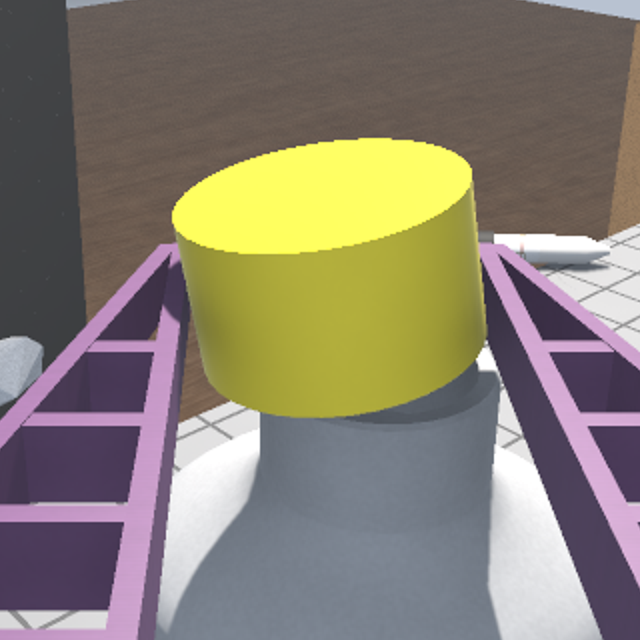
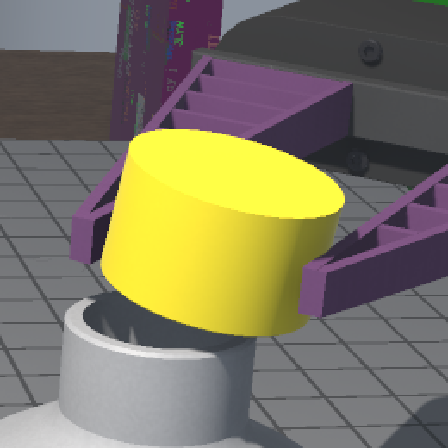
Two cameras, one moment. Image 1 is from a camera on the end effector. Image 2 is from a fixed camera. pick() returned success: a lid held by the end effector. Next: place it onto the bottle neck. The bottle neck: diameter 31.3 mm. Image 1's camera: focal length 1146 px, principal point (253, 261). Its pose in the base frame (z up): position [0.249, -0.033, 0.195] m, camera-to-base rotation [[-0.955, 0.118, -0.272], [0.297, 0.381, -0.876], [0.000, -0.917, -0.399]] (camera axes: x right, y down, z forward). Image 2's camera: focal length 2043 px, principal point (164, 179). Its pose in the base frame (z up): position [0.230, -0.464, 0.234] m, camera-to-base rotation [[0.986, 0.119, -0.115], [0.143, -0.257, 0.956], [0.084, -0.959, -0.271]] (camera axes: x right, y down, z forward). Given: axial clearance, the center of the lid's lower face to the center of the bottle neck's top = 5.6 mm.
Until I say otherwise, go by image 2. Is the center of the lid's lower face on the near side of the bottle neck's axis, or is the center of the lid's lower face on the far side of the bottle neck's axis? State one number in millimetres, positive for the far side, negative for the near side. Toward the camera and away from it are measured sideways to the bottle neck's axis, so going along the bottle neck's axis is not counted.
2.3
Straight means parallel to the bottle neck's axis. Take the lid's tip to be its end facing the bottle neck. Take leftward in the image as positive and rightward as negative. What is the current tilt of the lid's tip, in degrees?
9°
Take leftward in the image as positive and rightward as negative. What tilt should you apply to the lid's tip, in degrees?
-9°
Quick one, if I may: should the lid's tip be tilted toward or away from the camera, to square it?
Toward
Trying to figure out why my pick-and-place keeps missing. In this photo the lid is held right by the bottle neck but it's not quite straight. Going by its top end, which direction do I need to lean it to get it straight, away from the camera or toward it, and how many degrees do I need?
Away from the camera, 4°
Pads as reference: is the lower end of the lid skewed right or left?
Left
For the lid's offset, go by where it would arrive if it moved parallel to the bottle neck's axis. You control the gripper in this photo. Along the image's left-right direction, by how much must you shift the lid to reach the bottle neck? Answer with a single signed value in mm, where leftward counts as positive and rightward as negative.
+6.7 mm
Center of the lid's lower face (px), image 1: (343, 342)
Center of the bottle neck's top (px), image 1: (379, 363)
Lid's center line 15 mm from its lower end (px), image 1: (326, 232)
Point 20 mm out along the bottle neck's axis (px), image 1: (386, 220)
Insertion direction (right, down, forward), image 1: [0.00, 0.92, 0.40]
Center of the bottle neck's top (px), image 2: (161, 320)
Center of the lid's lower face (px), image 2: (206, 287)
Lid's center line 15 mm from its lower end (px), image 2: (228, 203)
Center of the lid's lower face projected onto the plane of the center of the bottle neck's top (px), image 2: (202, 319)
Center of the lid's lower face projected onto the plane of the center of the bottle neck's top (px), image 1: (342, 381)
